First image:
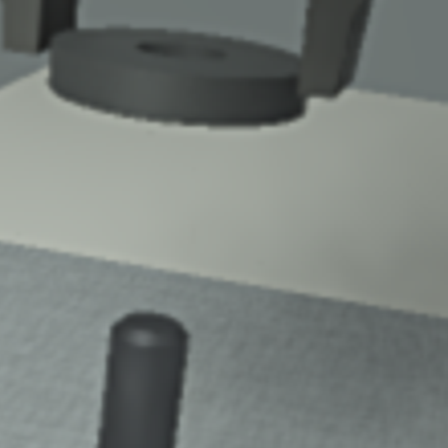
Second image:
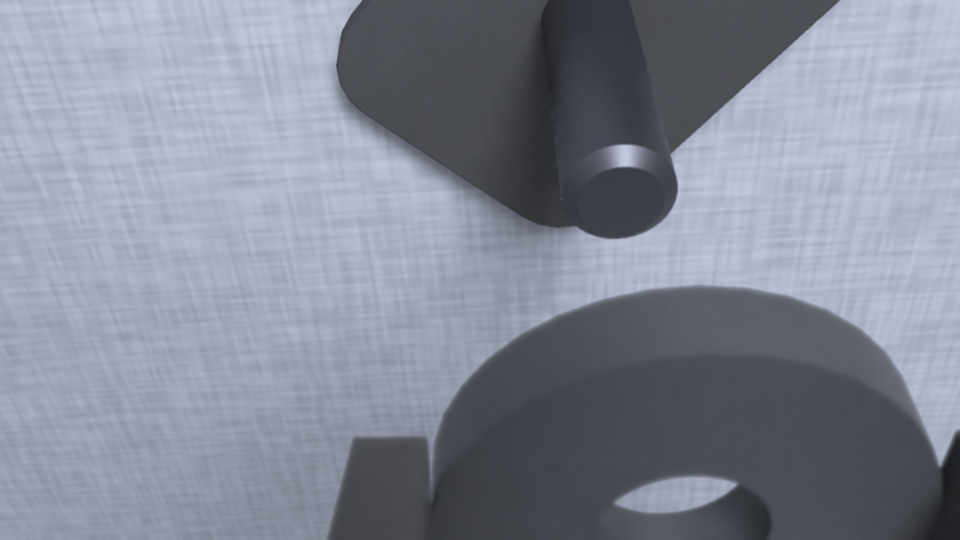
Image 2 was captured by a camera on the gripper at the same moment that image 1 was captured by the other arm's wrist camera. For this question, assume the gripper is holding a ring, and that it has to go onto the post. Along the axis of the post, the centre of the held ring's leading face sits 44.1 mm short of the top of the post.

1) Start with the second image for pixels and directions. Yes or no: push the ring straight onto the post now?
Yes. It's lined up and straight, so slide it straight on.
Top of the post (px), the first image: (151,322)
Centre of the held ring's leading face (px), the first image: (177,97)
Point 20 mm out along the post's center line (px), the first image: (162,222)
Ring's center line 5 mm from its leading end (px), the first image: (179,70)
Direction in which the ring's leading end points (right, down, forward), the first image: [-0.06, 0.97, 0.25]
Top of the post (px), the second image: (621,202)
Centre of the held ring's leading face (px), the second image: (669,461)
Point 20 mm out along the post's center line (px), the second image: (640,302)
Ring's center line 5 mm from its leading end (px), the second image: (676,501)
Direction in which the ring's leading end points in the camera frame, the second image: [-0.01, -0.65, 0.76]
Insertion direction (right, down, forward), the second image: [-0.01, -0.65, 0.76]
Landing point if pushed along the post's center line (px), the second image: (619,203)
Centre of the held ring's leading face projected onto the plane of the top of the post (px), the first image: (152,322)
